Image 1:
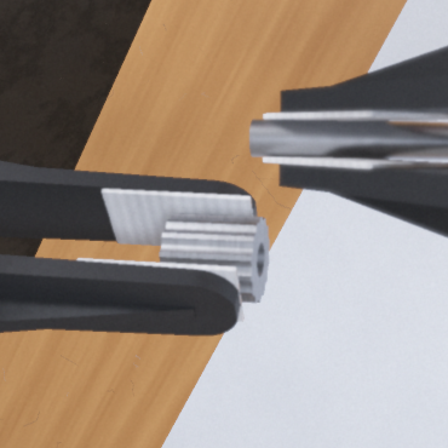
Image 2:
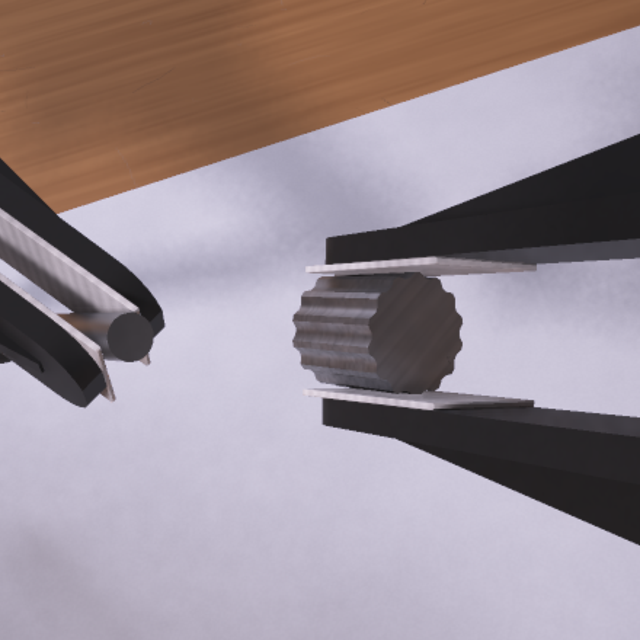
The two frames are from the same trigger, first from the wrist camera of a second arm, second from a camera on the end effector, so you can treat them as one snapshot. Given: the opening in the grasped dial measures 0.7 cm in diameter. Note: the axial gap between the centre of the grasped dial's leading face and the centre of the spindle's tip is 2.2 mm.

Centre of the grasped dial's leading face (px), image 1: (260, 259)
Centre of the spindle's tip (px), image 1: (252, 137)
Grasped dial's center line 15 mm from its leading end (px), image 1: (188, 256)
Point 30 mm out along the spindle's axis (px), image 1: (89, 135)
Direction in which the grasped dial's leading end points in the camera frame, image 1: [0.99, 0.02, -0.15]
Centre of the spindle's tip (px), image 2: (130, 337)
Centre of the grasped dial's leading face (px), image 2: (339, 329)
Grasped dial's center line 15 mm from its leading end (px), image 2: (401, 333)
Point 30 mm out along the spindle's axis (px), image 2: (241, 341)
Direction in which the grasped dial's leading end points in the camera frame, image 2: [-0.62, -0.03, 0.79]
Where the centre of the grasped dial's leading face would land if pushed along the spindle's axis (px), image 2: (331, 329)
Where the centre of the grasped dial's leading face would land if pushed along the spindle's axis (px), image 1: (271, 260)
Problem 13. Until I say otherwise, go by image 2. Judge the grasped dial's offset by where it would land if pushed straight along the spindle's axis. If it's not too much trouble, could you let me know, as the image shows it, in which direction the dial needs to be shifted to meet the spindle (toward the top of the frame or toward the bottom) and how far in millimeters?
Toward the bottom of the frame, 1.9 mm
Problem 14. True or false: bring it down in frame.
True
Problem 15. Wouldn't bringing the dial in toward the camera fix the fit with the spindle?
Yes
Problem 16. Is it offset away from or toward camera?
Away
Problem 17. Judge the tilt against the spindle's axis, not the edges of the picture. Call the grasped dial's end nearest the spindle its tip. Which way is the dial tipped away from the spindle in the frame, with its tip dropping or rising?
rising
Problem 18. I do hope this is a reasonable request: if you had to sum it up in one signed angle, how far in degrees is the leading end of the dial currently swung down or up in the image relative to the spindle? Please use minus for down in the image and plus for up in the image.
+1.8°
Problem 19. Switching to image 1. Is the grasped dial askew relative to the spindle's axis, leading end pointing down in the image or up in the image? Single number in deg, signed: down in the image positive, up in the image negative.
0.7
